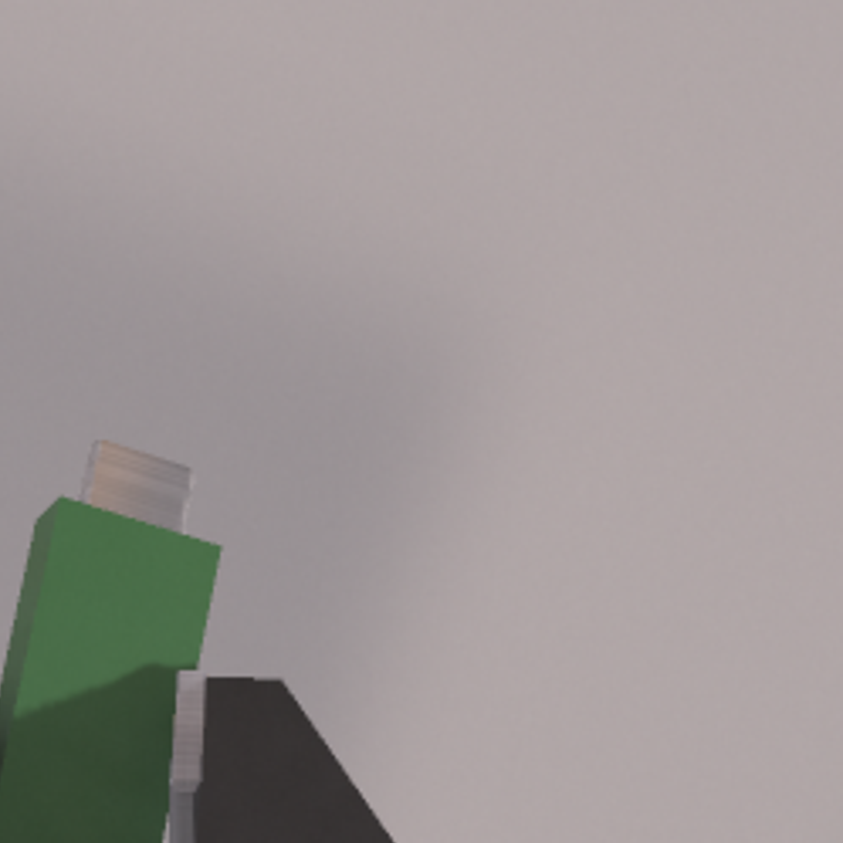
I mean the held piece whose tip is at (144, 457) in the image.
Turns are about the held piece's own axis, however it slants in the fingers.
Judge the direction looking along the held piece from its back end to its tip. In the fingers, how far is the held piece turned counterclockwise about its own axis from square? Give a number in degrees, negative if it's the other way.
-21.1
